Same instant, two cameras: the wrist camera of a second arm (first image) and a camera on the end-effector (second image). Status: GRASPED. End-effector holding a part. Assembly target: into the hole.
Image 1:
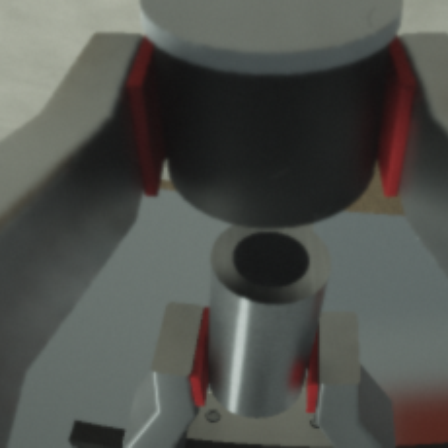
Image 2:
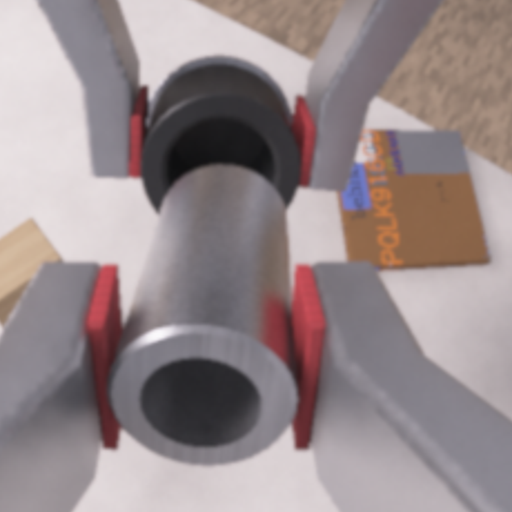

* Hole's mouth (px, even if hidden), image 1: (271, 158)
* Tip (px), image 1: (271, 258)
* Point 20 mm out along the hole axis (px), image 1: (271, 241)
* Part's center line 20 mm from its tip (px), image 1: (263, 318)
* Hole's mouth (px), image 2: (221, 172)
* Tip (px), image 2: (223, 224)
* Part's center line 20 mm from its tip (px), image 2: (216, 284)
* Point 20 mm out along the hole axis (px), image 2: (223, 213)
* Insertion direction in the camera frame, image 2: [0.01, -0.43, 0.90]
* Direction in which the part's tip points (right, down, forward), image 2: [0.09, -0.43, 0.90]
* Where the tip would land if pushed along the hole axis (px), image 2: (221, 171)
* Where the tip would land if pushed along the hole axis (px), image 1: (271, 158)
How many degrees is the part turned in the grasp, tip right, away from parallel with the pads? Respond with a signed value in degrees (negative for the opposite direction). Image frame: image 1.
+5
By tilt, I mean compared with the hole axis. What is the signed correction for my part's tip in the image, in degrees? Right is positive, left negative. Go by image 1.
-4°
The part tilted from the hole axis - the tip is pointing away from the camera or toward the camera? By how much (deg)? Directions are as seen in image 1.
1° toward
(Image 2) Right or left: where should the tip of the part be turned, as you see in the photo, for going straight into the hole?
left
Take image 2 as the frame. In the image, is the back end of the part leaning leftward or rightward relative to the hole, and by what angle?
Leftward, 5°
